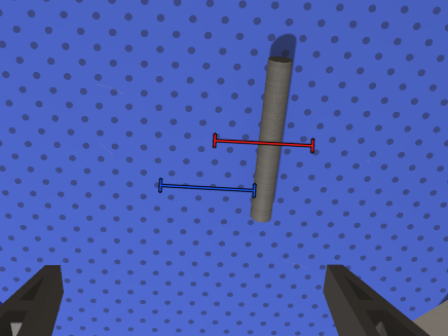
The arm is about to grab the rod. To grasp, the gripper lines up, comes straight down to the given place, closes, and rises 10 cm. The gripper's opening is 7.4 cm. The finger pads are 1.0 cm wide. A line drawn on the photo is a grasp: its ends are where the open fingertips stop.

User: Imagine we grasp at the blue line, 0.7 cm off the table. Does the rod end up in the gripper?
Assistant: No
